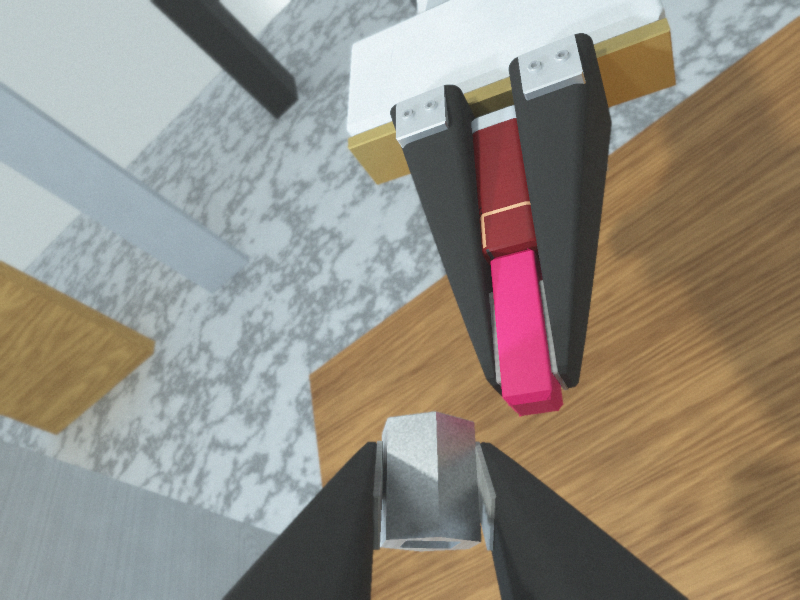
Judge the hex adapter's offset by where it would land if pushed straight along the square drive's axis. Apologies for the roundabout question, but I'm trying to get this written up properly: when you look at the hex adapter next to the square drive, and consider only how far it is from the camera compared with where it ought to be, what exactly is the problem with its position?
It's too far from the camera
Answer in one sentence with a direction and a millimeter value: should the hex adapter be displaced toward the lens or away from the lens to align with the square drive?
It should be displaced 7.0 mm toward the lens.
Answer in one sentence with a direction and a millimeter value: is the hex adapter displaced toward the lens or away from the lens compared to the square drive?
It is displaced 7.0 mm away from the lens.
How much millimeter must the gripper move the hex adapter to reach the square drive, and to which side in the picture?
27.9 mm to the right
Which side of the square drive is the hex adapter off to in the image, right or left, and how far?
Left, 27.9 mm
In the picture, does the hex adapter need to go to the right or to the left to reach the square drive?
It needs to go to the right.
